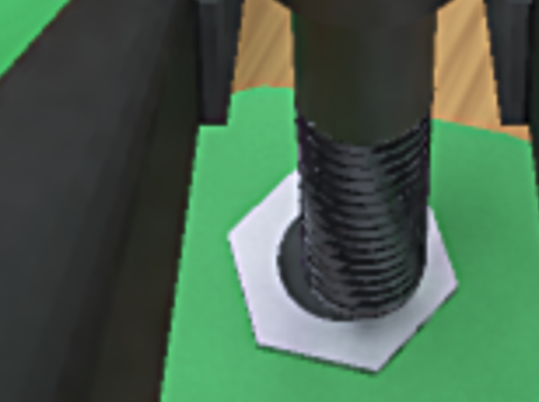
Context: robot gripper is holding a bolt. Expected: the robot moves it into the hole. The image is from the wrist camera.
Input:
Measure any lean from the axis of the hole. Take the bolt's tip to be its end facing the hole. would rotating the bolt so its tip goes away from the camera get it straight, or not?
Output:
yes

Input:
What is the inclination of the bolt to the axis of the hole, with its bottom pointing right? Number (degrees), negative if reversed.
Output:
0

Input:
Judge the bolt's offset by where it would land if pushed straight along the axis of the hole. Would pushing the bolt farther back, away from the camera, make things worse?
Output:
No

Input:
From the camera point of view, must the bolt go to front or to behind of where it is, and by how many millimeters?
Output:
To behind, 1 mm

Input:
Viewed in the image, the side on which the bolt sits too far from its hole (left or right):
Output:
Right

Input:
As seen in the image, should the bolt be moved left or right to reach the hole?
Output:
Left

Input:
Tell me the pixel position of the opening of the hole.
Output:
[341, 258]

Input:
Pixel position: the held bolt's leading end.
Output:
[363, 264]

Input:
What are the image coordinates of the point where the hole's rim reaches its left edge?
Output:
[277, 258]

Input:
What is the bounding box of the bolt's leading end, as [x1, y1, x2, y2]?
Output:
[304, 212, 423, 319]

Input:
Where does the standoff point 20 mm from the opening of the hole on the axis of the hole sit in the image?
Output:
[341, 162]

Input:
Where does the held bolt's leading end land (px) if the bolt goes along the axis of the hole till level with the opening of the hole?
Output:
[363, 270]

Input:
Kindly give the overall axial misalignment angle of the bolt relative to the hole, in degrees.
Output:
6 degrees
